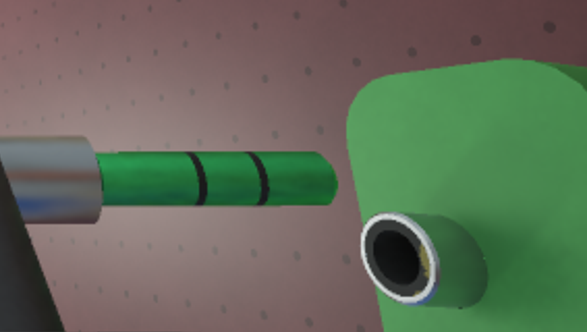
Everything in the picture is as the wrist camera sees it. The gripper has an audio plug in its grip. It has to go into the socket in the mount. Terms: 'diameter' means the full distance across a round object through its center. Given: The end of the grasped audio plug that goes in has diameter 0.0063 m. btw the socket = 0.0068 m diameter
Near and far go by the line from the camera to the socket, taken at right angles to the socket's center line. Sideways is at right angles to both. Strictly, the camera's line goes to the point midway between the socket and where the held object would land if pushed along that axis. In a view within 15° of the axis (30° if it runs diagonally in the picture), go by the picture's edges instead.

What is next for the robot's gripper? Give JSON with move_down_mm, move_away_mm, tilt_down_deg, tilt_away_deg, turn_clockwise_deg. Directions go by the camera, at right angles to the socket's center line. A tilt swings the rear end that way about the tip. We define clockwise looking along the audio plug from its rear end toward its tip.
{"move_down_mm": 9.0, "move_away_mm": 10.2, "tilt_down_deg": -4, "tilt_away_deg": -14, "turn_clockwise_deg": 0}
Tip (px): x=326, y=178
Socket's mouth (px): x=396, y=257
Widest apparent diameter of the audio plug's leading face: 40 px
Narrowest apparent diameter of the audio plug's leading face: 21 px
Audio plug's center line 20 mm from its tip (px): x=166, y=178
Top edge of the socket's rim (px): x=391, y=229
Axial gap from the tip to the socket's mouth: 19.9 mm
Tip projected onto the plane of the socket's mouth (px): x=454, y=189
